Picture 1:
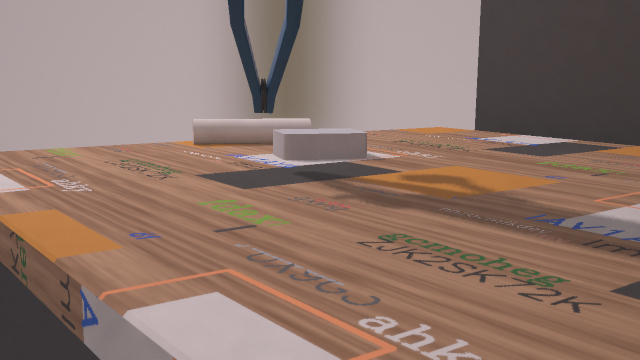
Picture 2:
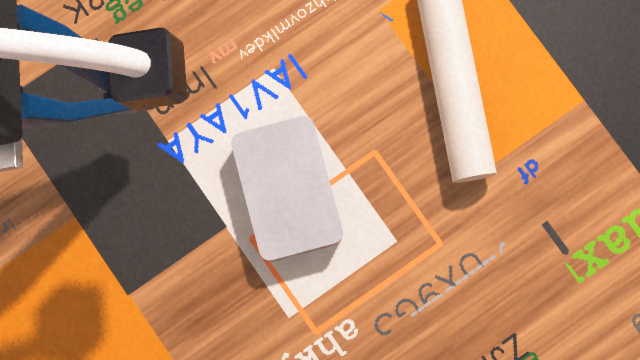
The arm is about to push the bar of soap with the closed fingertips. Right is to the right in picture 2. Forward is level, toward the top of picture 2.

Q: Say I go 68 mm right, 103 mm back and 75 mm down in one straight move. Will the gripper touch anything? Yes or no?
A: Yes
